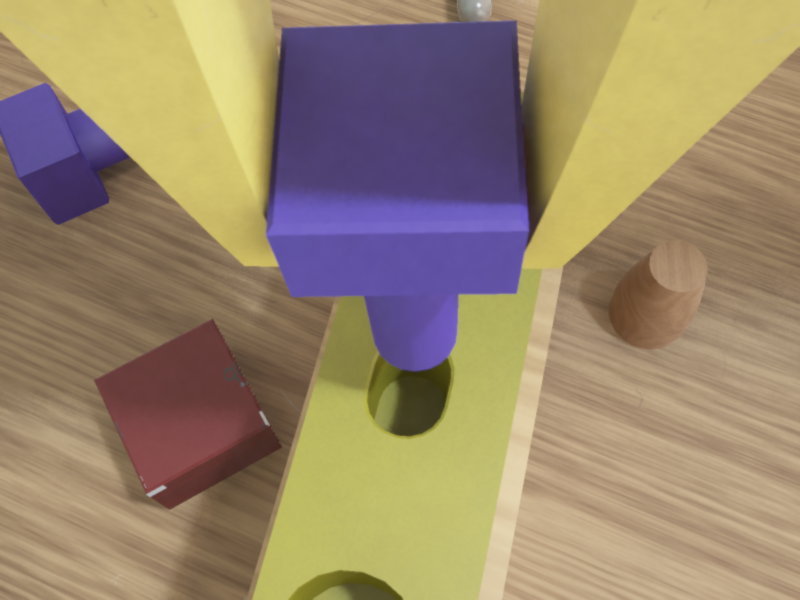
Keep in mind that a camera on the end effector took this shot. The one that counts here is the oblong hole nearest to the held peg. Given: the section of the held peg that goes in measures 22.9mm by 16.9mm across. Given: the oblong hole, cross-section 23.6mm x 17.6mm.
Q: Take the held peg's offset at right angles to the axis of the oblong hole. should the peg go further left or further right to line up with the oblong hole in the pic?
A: further left
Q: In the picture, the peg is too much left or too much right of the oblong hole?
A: Too much right
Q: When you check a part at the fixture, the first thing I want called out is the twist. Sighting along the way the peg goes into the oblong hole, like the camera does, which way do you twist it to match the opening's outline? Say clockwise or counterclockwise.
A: clockwise
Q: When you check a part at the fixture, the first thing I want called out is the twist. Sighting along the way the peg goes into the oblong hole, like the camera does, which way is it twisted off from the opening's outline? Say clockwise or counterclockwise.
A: counterclockwise
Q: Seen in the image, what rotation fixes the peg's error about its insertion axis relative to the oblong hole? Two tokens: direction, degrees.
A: clockwise 13
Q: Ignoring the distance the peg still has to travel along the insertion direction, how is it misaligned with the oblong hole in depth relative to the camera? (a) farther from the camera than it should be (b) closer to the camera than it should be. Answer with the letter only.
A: a
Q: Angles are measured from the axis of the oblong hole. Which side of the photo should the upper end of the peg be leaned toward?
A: The right.
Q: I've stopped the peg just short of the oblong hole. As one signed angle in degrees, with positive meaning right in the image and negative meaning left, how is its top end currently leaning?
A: -2°
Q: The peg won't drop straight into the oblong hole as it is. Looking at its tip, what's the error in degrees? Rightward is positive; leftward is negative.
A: +2°
